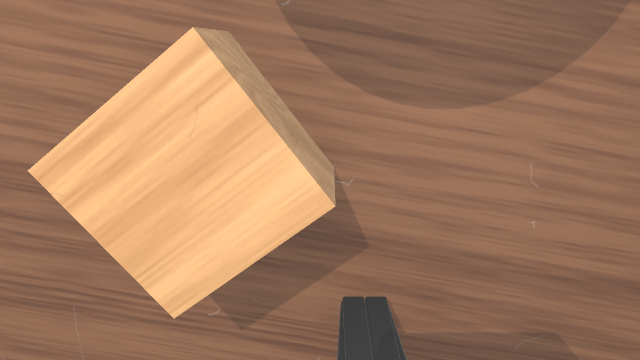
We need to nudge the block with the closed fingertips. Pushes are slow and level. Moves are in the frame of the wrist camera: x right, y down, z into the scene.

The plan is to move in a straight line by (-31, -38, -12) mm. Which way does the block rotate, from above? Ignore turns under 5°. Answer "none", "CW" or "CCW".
none

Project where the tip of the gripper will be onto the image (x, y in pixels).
(252, 204)
